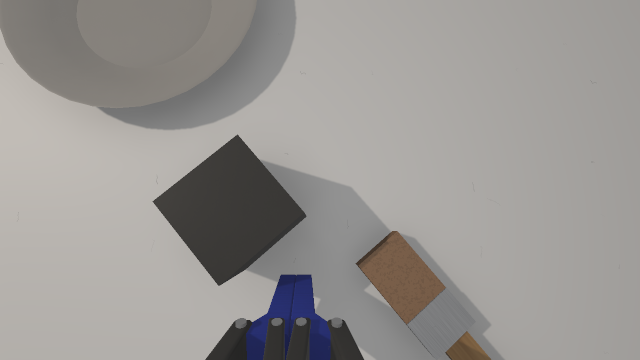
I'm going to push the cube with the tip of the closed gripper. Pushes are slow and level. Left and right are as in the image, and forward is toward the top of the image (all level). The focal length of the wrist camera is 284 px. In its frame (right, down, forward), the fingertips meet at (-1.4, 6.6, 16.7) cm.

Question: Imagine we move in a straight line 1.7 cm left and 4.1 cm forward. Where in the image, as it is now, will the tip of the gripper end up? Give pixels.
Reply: (268, 222)

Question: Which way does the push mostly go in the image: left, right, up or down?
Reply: up

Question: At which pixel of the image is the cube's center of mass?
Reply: (241, 210)

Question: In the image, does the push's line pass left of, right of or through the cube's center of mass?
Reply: Right of it

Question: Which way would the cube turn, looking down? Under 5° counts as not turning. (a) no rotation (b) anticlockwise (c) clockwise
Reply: b

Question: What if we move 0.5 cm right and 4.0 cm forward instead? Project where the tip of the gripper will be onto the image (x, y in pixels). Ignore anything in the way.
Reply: (305, 222)

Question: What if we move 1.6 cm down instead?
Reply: (297, 286)

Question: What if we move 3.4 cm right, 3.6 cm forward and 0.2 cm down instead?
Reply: (352, 230)
